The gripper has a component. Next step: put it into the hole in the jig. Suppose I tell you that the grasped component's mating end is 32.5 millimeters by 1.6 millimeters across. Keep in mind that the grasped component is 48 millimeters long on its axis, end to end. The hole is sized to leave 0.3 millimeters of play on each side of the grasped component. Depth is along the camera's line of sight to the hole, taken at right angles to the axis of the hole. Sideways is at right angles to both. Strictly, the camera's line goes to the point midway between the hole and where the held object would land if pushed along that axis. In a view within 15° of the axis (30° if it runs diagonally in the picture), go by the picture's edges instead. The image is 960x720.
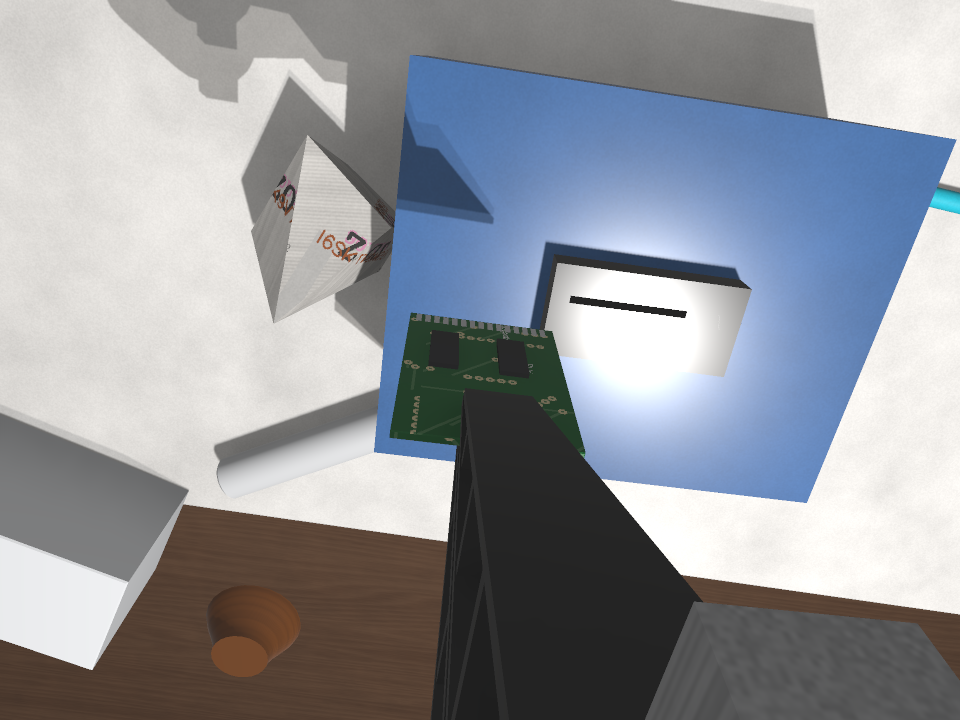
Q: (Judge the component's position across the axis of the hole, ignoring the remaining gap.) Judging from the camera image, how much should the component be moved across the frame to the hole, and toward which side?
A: 36 mm toward the right
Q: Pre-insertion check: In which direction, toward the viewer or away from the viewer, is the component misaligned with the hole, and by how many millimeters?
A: Toward the viewer, 21 mm
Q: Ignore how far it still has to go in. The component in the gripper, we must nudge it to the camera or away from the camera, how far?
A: Away from the camera, 21 mm.
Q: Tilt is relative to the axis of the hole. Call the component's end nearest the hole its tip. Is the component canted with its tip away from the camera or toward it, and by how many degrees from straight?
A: Tip toward the camera, 3°
